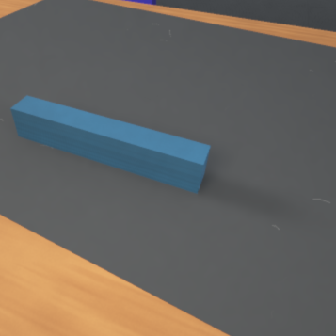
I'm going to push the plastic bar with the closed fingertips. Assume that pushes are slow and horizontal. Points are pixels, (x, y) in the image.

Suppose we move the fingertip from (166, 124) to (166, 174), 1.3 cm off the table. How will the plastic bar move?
It slides, and turns clockwise by about 30° (seen from above).
